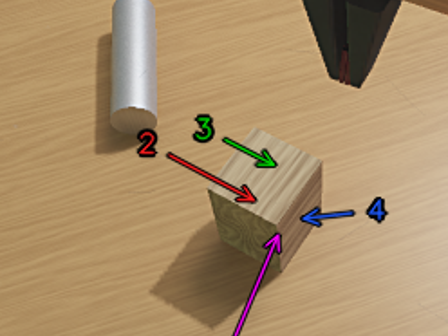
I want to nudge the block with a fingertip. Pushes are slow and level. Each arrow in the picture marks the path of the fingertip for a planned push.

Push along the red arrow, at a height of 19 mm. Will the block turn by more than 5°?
No
